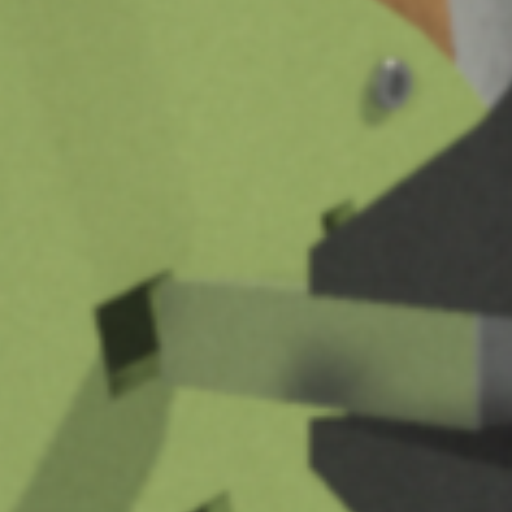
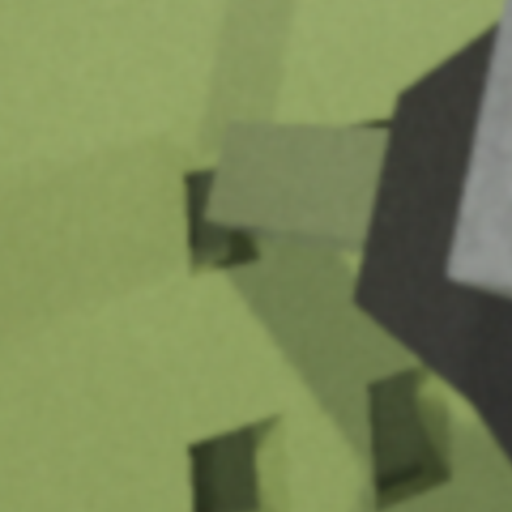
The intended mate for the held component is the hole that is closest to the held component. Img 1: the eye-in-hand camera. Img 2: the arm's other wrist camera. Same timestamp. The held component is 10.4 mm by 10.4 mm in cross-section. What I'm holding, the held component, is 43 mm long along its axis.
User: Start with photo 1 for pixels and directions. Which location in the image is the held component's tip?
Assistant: (198, 329)
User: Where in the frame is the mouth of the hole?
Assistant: (141, 333)
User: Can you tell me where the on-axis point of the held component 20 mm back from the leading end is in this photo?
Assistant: (332, 343)
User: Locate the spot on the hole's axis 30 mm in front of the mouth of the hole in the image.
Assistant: (356, 409)
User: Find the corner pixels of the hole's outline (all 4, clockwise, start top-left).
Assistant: (92, 307), (171, 266), (188, 359), (111, 402)
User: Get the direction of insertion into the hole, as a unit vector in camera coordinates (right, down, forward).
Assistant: [-0.64, -0.15, 0.75]
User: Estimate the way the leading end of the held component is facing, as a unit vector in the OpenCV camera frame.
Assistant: [-0.59, 0.01, 0.80]
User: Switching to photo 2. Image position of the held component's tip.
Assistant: (253, 182)
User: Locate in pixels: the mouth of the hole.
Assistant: (222, 217)
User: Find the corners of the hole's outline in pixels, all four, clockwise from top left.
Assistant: (183, 173), (253, 160), (259, 260), (190, 277)
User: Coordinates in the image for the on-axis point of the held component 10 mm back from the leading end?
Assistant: (315, 188)
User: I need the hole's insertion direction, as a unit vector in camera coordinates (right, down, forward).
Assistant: [-0.73, 0.03, 0.69]
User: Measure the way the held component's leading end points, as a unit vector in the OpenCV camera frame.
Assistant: [-0.59, 0.01, 0.80]
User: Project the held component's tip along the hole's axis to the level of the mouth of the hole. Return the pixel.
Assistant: (220, 181)
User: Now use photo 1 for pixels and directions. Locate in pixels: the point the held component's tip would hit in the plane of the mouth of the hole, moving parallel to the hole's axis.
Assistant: (169, 319)
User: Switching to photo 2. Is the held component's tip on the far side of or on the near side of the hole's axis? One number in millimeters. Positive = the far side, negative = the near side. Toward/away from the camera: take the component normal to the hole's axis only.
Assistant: -0.6
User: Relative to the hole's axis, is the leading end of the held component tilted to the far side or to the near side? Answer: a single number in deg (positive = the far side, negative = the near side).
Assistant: 10
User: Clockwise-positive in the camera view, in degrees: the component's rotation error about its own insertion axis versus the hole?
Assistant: 21°
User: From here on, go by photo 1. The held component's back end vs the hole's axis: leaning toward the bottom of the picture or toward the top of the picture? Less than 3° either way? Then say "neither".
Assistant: up
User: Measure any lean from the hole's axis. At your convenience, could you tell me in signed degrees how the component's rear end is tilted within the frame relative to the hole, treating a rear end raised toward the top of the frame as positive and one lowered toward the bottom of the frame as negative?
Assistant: +8°
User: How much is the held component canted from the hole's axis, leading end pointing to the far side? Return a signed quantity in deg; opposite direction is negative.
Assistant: 7
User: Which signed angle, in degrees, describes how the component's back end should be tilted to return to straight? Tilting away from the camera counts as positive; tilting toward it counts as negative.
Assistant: +7°
